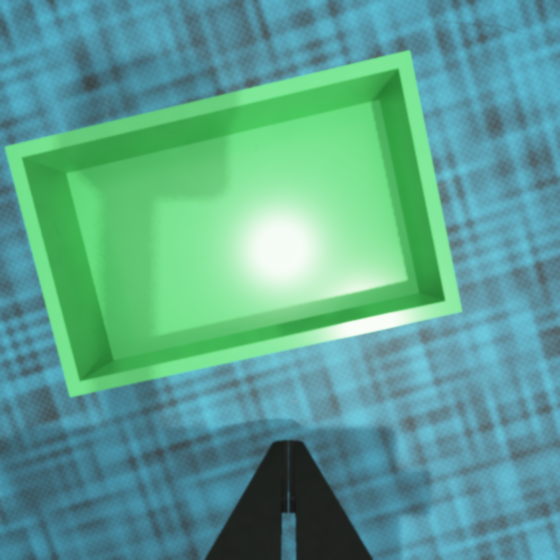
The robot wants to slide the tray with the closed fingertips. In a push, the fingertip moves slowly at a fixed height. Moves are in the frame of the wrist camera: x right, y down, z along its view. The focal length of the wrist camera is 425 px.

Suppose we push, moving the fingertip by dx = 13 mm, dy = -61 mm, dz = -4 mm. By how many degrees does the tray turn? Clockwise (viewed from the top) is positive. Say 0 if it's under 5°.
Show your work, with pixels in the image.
The push goes from (288, 446) to (329, 263).
In the image, it goes mostly up.
The center of mass is at (241, 232).
The push's line passes right of the center of mass.
Pushing up, right of the center of mass, turns it counterclockwise.
Answer: -18

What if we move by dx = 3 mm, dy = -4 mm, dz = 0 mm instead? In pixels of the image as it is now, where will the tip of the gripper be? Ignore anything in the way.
(298, 435)

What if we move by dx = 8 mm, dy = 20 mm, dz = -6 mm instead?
(314, 513)
